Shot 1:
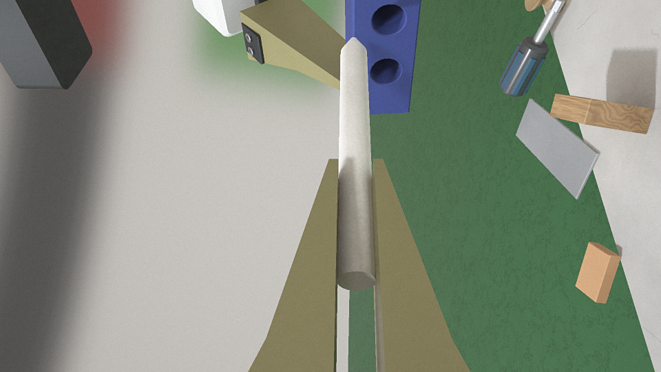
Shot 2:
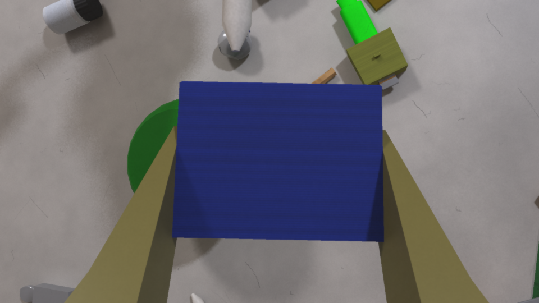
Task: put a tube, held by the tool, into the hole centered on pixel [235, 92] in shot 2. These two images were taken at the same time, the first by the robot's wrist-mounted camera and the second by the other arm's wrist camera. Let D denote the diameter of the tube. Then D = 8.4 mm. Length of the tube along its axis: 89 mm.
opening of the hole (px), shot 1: [389, 20]
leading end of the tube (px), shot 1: [353, 39]
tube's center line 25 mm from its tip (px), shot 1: [354, 88]
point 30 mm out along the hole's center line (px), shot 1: [401, 75]
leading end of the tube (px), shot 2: [235, 51]
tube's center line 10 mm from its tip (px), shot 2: [236, 16]
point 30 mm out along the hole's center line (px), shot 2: [238, 1]
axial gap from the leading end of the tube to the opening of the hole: 8.7 mm
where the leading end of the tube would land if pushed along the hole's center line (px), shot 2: [234, 81]
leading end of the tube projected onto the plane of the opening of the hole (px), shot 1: [351, 25]

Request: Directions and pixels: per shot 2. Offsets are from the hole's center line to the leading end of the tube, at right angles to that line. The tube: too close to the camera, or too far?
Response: Too close

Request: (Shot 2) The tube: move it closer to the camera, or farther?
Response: Farther
